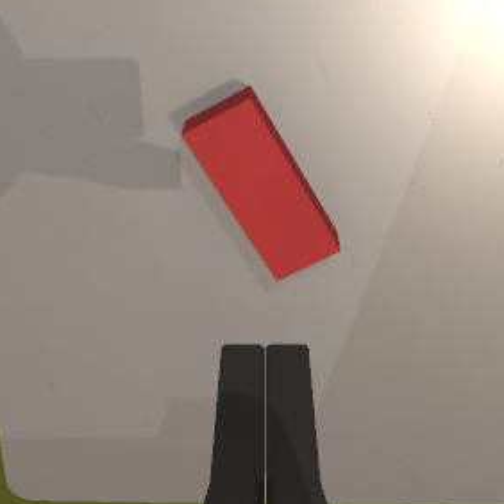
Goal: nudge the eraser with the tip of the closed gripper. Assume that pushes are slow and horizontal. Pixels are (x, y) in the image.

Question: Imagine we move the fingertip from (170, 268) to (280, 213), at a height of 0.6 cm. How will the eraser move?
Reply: It slides, and turns counterclockwise by about 35° (seen from above).
